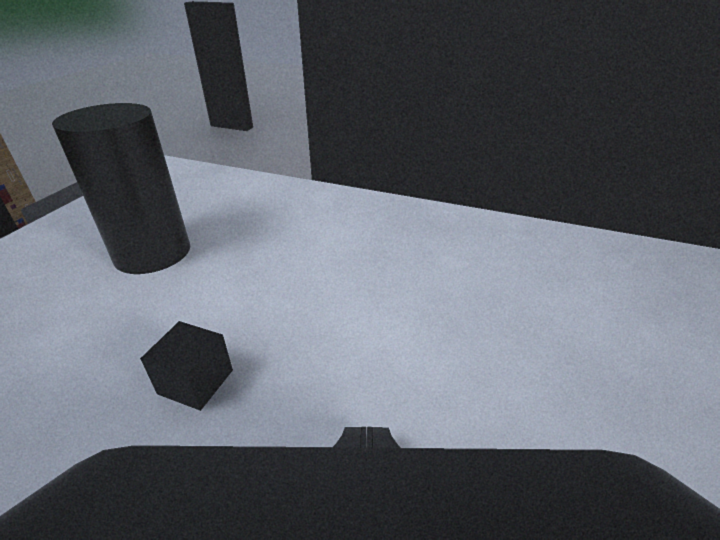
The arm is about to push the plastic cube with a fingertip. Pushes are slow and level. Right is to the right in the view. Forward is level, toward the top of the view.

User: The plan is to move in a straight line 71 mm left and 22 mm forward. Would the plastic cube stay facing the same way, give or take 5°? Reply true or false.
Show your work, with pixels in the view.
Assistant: The push goes from (366, 431) to (195, 385).
In the view, it goes mostly left.
The center of mass is at (189, 364). Projected to the push's height, it's at (191, 370).
The push's line passes below the center of mass.
Pushing left, below the center of mass, turns it clockwise.
Answer: false

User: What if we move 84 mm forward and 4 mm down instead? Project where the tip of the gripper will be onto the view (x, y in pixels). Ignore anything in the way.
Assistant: (364, 294)
